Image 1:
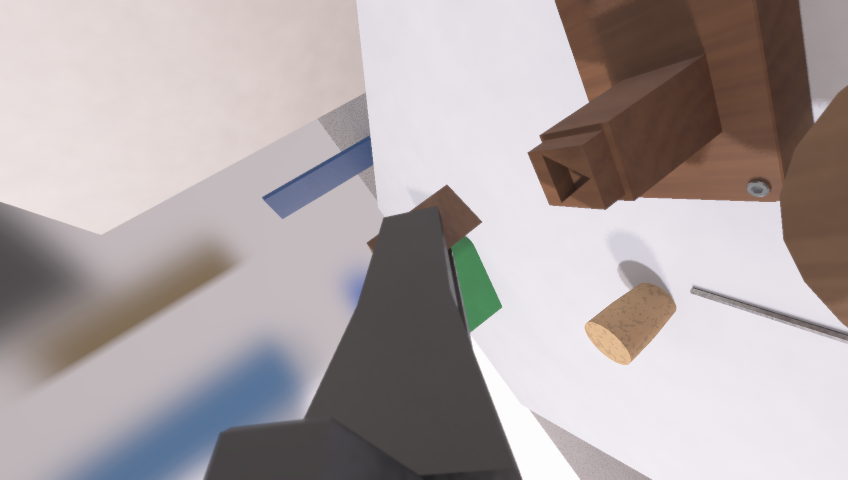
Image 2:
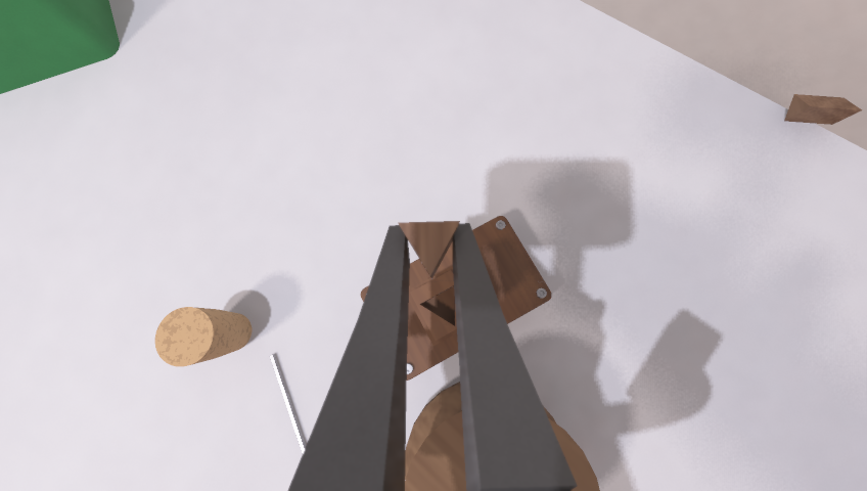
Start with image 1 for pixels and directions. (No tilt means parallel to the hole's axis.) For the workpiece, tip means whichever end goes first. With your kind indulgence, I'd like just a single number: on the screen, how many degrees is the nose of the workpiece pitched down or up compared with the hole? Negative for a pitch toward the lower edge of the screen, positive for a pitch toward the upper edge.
+3.1°
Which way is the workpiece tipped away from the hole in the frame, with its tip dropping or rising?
rising
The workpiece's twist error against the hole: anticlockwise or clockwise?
The twist error is clockwise.
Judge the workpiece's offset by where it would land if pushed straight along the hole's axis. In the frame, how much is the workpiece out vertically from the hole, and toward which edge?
10.2 mm, toward the top edge
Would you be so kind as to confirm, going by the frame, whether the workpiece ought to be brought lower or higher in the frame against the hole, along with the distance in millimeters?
Lower, 10.2 mm
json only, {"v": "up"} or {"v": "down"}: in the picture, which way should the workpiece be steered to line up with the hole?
{"v": "down"}
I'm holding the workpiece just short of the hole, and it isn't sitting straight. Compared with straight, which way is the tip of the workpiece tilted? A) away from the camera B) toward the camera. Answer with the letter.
A
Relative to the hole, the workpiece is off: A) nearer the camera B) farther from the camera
B
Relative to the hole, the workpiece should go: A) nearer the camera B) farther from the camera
A
